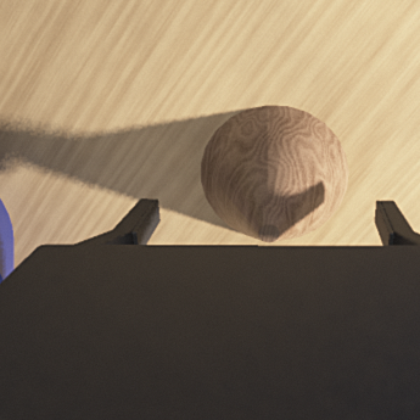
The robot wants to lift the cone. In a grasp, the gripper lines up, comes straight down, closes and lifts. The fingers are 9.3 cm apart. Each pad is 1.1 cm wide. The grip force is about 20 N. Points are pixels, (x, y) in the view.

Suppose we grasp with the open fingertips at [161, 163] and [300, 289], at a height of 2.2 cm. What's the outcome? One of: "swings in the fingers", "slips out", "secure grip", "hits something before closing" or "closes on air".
slips out
